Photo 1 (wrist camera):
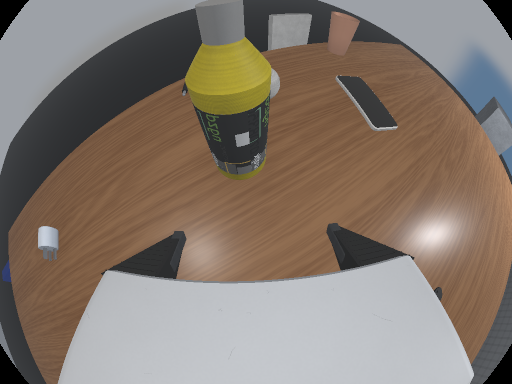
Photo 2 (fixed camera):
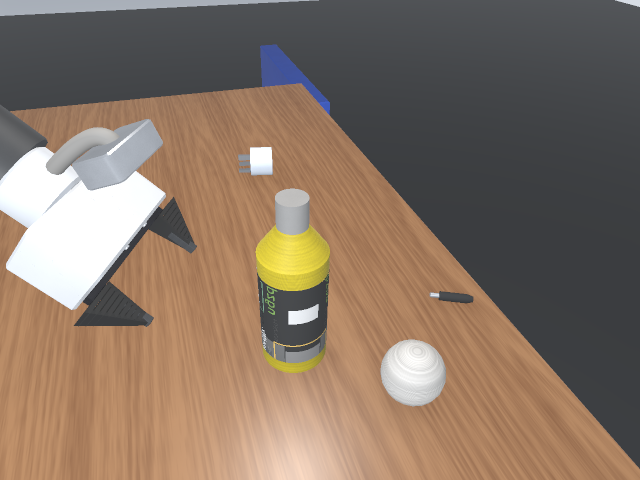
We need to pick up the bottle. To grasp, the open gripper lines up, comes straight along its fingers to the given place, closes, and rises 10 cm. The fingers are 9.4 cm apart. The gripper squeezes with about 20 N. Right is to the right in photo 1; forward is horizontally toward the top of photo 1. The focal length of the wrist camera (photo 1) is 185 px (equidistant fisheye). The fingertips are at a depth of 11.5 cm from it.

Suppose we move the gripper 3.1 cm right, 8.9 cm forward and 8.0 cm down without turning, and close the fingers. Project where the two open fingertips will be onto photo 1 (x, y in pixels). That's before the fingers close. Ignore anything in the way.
(243, 170) and (318, 168)

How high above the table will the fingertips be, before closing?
0.3 cm

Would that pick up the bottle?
No.
